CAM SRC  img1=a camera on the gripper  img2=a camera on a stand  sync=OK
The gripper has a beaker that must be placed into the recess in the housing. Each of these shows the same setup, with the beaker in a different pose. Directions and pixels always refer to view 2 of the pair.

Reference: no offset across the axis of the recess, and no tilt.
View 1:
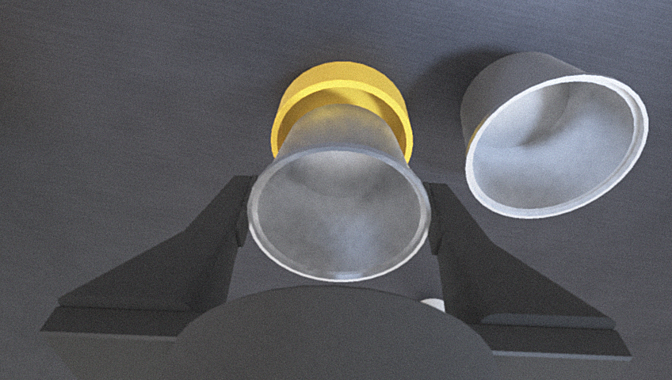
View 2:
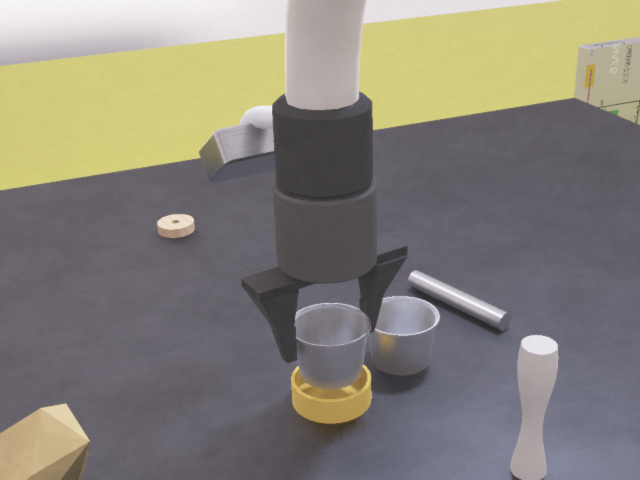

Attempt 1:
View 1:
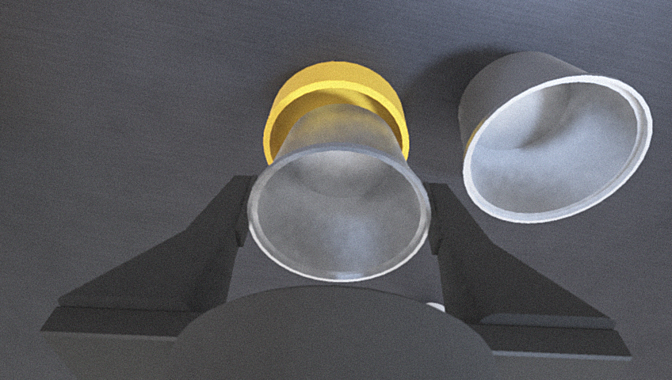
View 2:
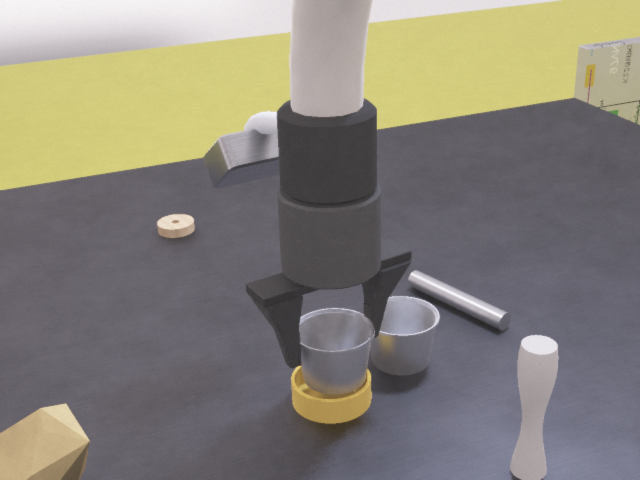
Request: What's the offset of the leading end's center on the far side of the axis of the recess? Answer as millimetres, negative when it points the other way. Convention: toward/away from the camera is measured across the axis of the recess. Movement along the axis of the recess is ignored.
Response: -0.1
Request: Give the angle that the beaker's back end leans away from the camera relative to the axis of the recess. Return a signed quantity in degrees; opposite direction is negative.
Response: 0
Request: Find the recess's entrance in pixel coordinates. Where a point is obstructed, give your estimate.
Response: x=331, y=377
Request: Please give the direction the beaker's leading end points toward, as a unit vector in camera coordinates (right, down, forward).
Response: [0.03, 0.90, 0.42]

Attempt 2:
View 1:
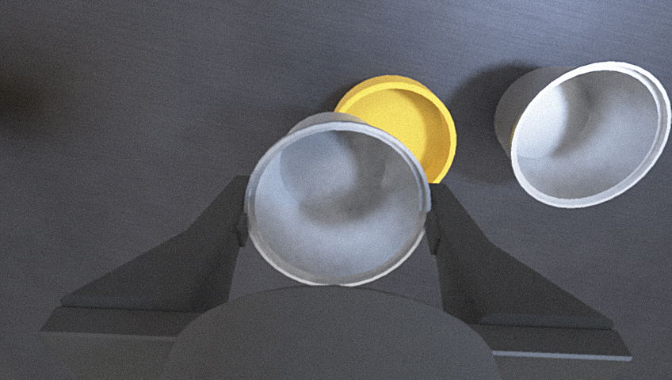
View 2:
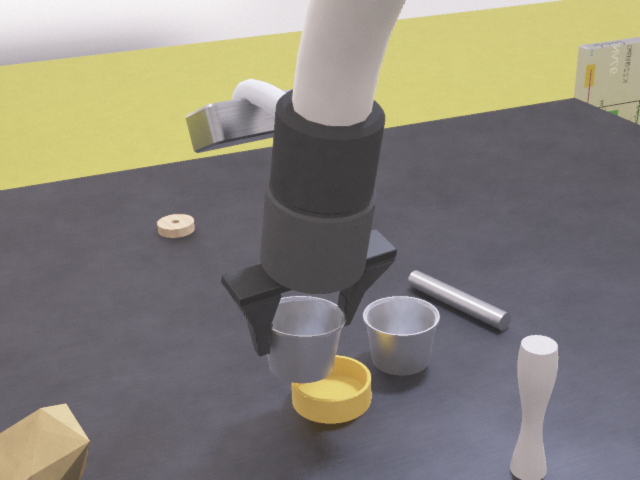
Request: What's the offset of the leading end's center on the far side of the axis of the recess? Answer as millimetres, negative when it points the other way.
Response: -12.9
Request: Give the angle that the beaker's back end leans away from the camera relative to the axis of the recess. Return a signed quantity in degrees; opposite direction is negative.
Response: 3
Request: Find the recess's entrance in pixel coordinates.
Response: x=331, y=377
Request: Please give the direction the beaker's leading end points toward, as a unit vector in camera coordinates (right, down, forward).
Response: [-0.04, 0.92, 0.38]

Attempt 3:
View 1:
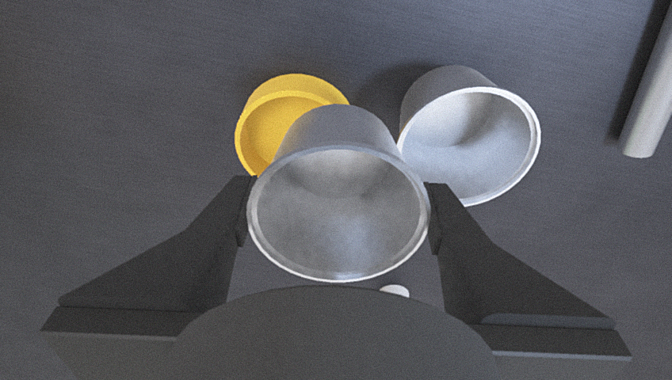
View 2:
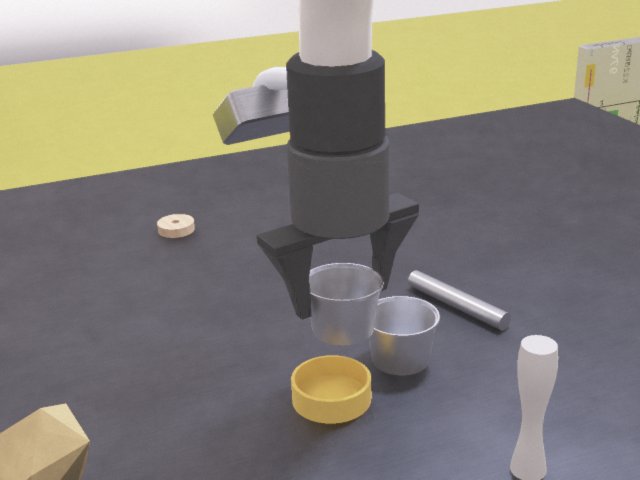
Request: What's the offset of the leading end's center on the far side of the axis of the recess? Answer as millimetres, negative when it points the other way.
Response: 19.7
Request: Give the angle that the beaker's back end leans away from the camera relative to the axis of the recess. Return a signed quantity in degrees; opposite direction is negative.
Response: 1
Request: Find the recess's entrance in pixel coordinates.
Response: x=331, y=377
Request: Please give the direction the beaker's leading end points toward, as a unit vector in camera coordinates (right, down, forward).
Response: [0.02, 0.91, 0.41]

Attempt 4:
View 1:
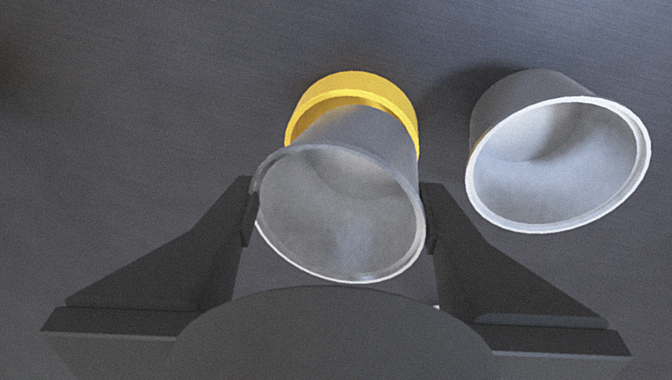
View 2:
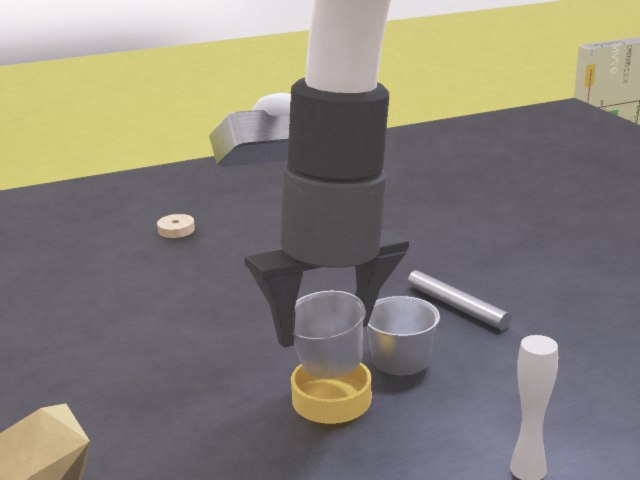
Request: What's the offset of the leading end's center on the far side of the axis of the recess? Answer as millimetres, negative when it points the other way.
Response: 6.6
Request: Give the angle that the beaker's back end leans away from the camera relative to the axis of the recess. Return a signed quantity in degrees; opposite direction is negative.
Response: -4
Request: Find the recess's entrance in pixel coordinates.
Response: x=331, y=377
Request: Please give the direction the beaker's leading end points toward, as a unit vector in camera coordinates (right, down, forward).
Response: [0.14, 0.86, 0.49]
